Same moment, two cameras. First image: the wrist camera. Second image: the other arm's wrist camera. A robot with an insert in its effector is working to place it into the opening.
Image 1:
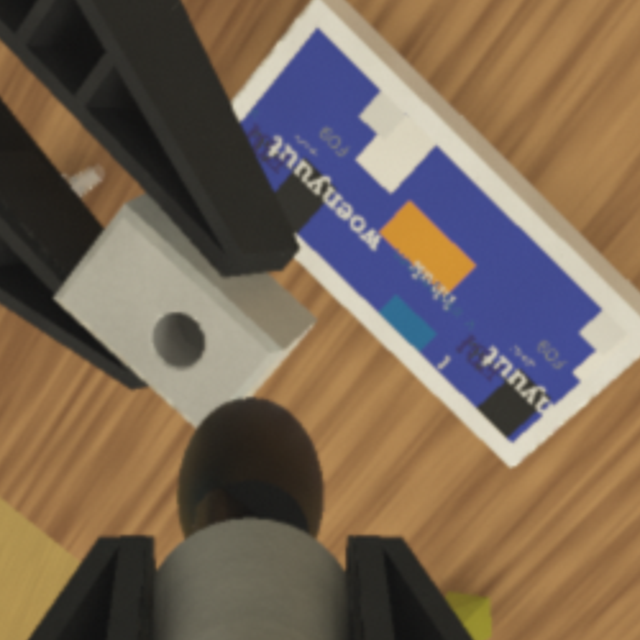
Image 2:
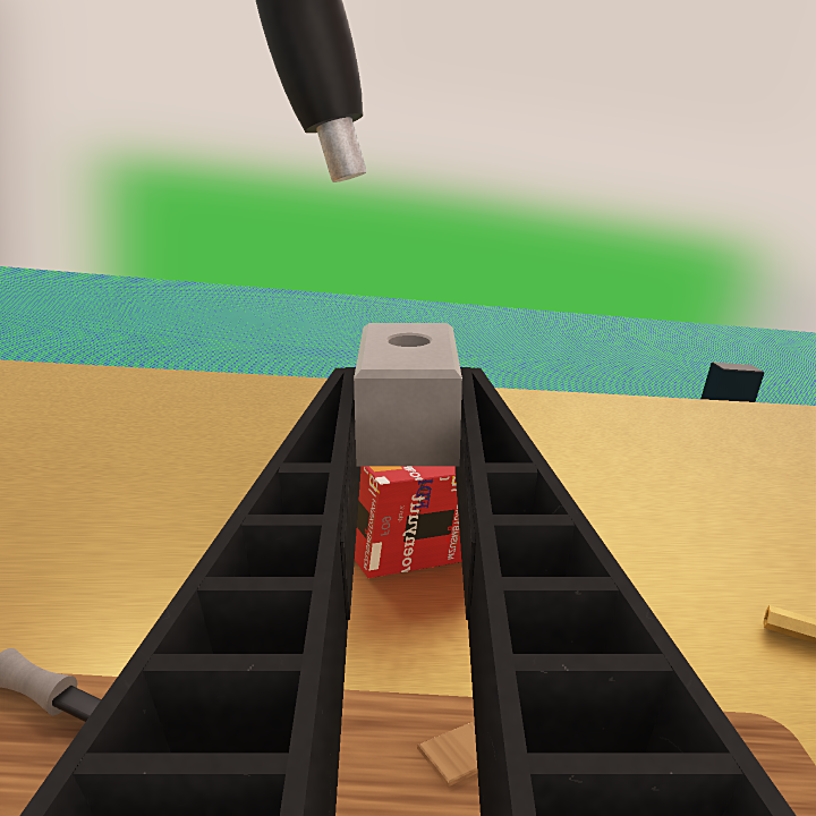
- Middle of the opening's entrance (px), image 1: x=177, y=340
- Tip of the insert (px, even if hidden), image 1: x=250, y=425
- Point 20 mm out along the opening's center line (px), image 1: x=118, y=385
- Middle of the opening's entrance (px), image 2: x=409, y=339
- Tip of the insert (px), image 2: x=349, y=177
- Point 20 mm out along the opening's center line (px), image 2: x=409, y=222
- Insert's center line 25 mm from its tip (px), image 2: x=307, y=32
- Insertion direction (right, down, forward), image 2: [0.00, 0.92, 0.39]
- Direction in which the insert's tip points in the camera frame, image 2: [0.27, 0.94, 0.19]
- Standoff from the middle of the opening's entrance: 25.5 mm
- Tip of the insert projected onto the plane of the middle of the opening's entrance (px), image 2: x=353, y=315
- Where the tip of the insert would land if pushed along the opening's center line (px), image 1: x=315, y=363

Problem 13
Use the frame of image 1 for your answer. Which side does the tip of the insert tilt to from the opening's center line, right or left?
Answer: Left

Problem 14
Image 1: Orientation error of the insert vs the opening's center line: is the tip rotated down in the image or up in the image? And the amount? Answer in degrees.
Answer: Down, 5.5 deg

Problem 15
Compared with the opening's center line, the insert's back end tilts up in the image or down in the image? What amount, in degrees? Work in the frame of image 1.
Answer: Up, 5.5 deg

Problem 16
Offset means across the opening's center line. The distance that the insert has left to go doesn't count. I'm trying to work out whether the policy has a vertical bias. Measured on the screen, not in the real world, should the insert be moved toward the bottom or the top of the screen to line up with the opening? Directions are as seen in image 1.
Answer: Top

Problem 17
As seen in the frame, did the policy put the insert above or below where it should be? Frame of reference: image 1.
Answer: Below

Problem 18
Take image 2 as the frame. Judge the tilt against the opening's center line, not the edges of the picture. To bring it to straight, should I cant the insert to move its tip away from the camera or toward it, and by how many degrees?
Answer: Tip away from the camera, 11.8°

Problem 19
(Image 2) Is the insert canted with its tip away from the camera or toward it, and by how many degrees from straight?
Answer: Tip toward the camera, 11.8°
